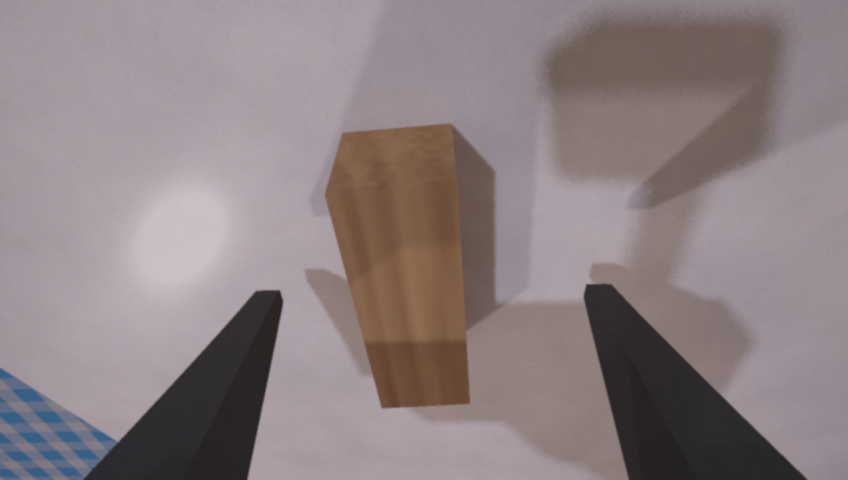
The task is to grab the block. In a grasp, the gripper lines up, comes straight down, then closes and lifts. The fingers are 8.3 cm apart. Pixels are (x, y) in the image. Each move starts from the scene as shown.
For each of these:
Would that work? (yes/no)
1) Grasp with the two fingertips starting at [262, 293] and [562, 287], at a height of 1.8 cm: yes
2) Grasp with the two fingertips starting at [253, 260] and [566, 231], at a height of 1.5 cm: yes
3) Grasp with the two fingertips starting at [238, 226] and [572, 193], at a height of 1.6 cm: yes
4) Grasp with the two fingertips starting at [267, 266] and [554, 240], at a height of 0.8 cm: yes
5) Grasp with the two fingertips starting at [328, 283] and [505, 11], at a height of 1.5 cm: no
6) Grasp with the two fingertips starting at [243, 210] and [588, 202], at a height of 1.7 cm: yes
